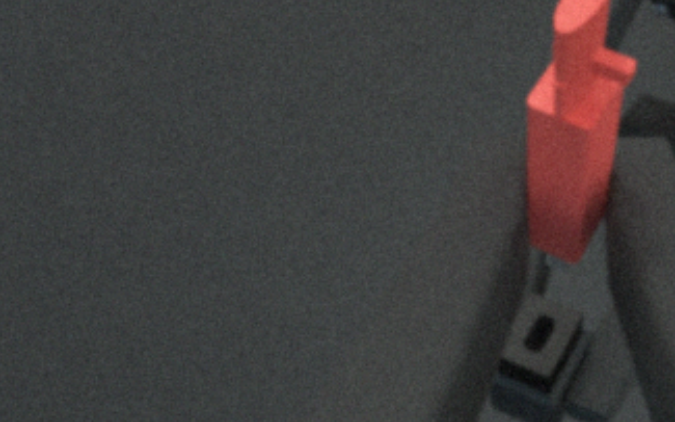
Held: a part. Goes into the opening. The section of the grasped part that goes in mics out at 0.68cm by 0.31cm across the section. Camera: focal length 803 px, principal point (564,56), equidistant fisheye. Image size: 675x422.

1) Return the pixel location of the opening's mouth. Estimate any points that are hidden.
(539,333)

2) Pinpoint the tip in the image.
(564,250)

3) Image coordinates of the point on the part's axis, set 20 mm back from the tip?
(570,174)

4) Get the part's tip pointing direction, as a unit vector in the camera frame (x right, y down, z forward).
[-0.04, 0.66, 0.75]

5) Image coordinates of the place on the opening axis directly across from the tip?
(535,242)

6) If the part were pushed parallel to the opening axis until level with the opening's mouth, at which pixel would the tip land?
(563,340)

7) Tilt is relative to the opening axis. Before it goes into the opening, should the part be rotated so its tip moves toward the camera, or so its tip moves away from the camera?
It should be rotated so its tip moves toward the camera.

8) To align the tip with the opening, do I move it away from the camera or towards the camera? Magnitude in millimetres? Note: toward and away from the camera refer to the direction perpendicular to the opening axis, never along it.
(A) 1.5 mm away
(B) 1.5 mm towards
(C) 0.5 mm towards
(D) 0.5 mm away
A

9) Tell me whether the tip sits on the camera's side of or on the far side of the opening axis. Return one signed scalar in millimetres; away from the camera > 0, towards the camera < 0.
-1.5

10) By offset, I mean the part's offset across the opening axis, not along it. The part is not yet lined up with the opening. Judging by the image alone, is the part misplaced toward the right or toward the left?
Toward the right

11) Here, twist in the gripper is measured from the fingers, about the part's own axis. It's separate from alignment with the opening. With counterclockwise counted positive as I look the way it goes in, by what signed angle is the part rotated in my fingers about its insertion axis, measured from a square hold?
-25.9°

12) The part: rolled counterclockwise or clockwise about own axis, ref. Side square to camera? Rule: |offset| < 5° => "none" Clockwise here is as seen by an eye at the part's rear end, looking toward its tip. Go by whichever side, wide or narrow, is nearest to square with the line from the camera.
clockwise
